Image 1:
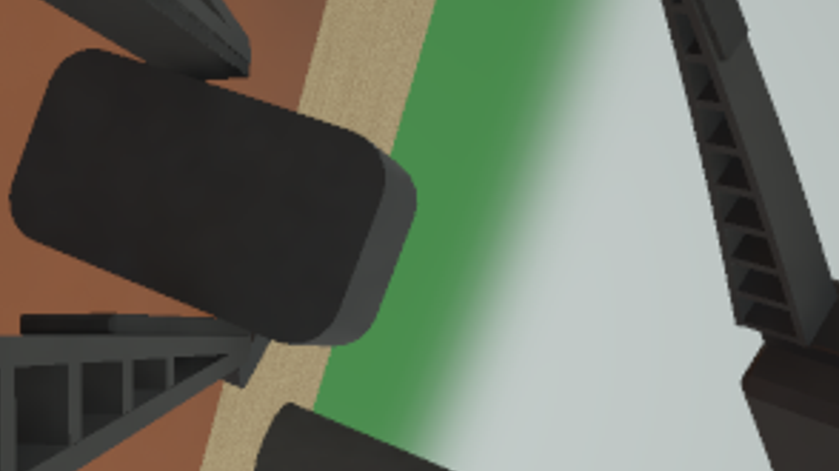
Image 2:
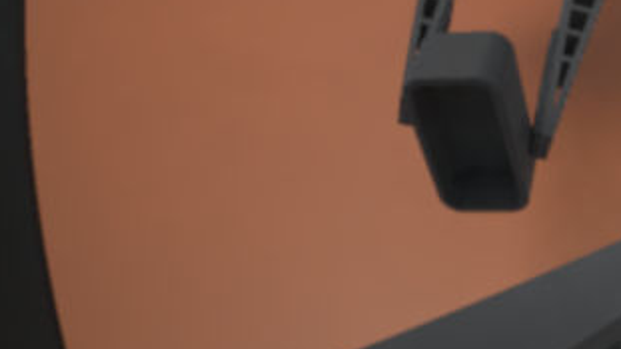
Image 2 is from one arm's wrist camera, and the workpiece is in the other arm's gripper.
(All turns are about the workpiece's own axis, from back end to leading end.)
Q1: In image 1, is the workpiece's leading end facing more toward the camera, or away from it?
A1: Away

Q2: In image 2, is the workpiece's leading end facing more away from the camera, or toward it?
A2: Toward

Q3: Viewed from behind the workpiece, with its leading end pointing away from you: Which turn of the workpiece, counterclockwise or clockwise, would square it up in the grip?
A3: Counterclockwise
